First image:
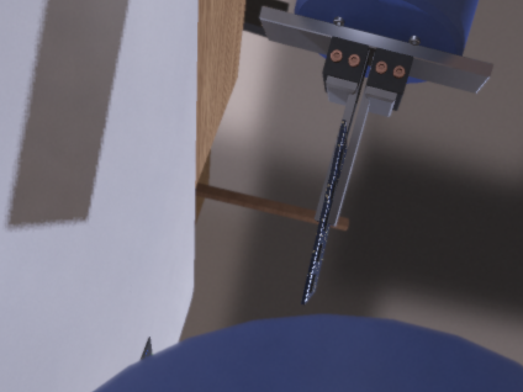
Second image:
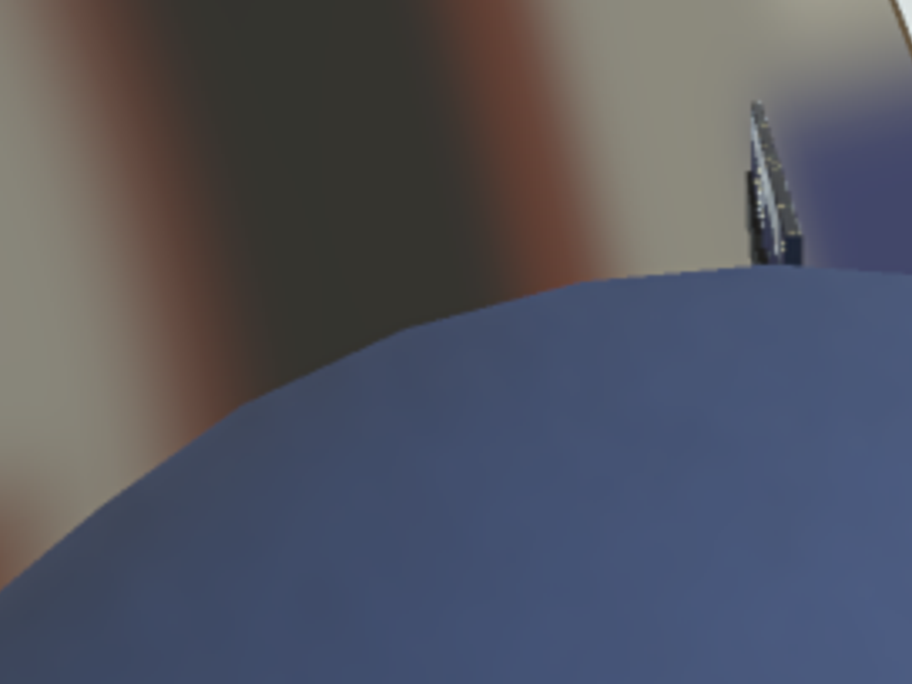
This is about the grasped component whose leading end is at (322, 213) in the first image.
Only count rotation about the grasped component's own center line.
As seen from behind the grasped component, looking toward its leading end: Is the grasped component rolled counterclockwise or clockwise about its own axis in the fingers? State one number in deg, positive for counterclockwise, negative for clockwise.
-2.9
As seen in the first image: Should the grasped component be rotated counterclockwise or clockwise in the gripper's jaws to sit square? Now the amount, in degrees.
clockwise, 2.9°
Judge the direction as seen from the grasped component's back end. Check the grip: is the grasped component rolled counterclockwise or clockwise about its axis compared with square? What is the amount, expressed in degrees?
clockwise, 2.9°
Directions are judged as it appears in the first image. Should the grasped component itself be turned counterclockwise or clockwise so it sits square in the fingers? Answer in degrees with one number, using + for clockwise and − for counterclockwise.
2.9
